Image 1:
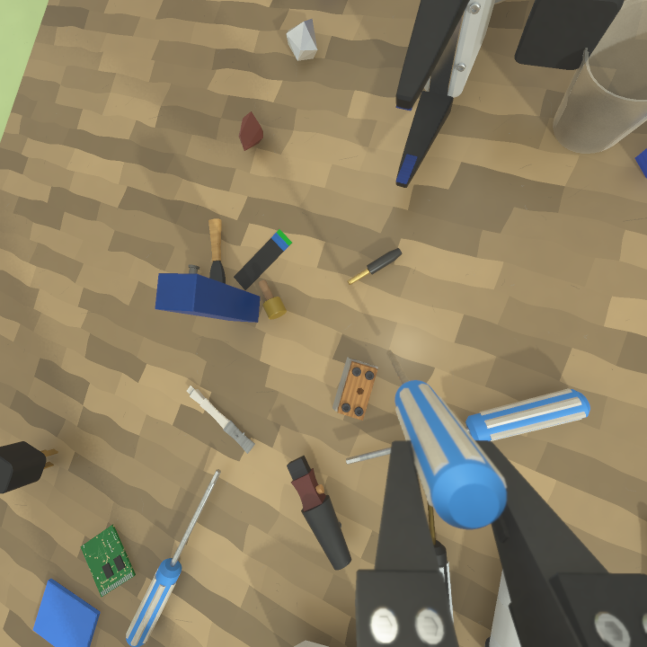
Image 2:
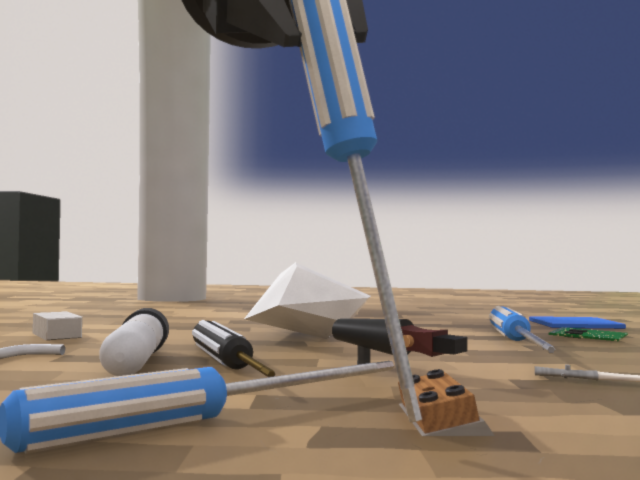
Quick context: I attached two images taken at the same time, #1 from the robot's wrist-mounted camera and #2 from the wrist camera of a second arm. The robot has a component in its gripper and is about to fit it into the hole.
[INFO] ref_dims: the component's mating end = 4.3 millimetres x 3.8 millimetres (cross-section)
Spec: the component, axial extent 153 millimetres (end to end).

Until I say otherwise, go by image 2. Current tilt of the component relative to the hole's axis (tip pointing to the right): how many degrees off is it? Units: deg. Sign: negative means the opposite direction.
+1
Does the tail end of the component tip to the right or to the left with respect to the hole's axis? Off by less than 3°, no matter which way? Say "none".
none
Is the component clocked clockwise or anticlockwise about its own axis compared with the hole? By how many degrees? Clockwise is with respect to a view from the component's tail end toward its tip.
Can't tell exactly from this view: probably between 13° clockwise and 19° anticlockwise. A closer look or another angle would help.
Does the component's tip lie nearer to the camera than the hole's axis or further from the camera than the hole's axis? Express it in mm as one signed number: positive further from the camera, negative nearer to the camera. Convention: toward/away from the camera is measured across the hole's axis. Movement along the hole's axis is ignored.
-33.3
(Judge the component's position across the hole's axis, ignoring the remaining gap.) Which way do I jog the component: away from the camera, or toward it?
away
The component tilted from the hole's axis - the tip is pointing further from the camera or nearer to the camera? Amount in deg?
9° nearer
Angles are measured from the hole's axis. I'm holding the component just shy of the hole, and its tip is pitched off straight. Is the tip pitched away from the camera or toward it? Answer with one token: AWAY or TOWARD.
TOWARD
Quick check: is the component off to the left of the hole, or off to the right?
It's off to the left.
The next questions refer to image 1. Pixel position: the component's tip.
(389, 352)
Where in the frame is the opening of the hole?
(360, 391)
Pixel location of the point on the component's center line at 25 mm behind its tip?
(394, 361)
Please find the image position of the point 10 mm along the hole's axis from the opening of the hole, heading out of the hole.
(361, 394)
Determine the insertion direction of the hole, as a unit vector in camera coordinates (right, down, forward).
[0.02, 0.01, 1.00]
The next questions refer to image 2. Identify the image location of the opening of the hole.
(428, 388)
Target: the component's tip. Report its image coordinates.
(415, 420)
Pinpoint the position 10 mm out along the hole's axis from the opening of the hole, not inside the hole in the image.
(422, 361)
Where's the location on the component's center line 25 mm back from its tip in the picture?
(396, 338)
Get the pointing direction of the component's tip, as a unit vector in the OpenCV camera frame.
[0.21, 0.96, -0.16]
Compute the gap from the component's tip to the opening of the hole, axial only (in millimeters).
0.4
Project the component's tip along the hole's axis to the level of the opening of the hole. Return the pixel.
(415, 422)
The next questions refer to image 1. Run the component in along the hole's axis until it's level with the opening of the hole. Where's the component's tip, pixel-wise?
(389, 352)
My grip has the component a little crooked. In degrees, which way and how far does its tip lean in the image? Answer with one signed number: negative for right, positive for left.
-3°
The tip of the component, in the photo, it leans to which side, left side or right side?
right
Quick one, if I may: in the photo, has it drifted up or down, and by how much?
Up, 27.1 mm
